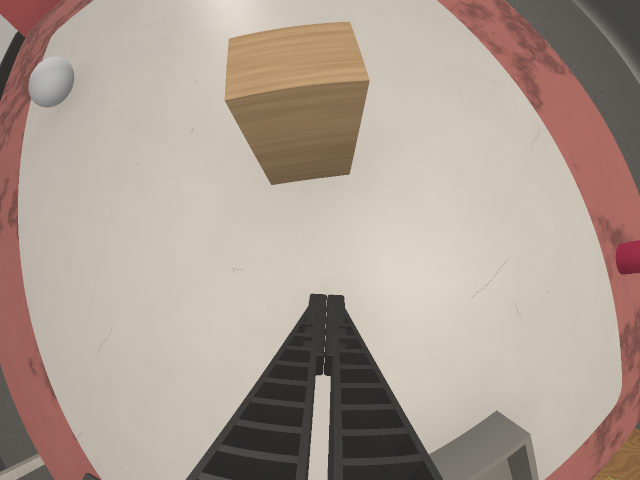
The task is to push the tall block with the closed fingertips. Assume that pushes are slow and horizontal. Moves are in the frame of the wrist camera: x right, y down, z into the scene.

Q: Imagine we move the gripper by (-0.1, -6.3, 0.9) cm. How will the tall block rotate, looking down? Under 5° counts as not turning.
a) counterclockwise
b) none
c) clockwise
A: a
